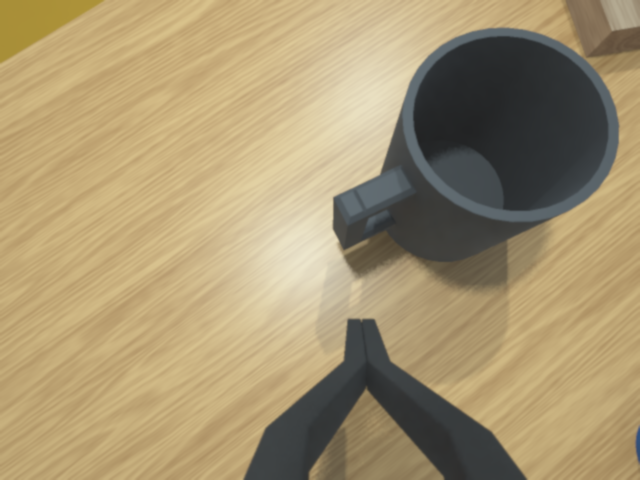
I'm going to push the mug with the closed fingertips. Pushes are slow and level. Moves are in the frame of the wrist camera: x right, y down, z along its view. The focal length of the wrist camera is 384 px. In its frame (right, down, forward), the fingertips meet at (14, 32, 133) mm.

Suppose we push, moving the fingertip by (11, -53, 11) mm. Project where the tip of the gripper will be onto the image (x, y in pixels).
(387, 184)

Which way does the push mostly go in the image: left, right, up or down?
up

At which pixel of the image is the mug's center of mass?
(450, 178)

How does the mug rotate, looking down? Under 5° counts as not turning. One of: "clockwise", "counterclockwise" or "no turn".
clockwise

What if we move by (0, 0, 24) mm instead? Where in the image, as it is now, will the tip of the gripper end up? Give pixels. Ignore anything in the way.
(354, 318)

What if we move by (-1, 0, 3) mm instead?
(356, 330)

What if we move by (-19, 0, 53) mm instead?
(310, 306)

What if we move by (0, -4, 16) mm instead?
(356, 311)

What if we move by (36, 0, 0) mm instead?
(464, 332)

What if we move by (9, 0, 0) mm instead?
(386, 332)

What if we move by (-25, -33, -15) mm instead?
(285, 237)
